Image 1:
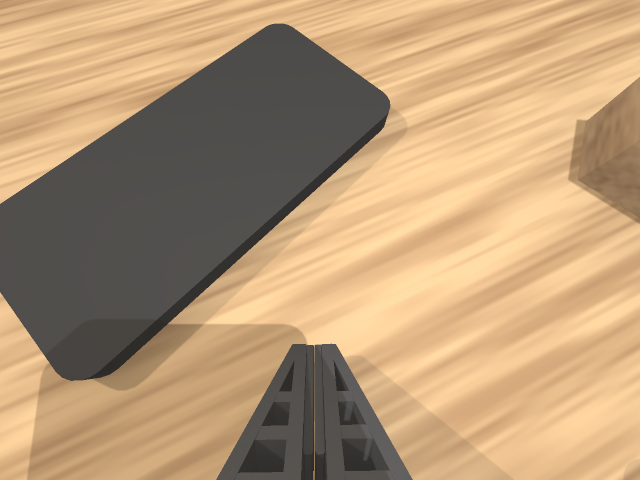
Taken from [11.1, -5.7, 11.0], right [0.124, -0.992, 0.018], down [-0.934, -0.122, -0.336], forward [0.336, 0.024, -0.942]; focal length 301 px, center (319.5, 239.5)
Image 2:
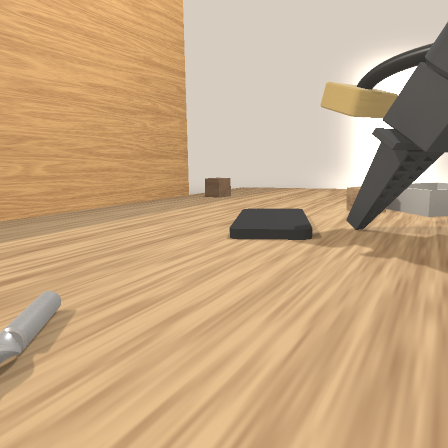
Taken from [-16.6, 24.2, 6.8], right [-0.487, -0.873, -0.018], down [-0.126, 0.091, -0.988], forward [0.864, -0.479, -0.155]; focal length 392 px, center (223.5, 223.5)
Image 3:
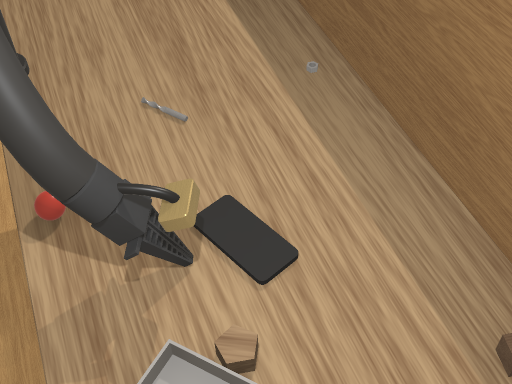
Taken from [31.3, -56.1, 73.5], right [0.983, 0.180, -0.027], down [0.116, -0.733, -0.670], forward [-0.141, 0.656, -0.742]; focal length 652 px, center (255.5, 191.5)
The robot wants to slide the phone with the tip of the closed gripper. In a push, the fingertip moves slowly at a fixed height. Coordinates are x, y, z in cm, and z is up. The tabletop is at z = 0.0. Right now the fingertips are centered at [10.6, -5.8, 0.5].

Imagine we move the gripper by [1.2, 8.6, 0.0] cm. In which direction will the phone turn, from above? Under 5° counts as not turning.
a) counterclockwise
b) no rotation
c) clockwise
c
